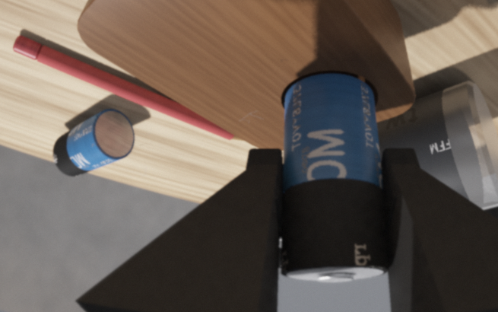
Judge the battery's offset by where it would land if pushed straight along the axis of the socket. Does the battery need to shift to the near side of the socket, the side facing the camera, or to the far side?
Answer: far
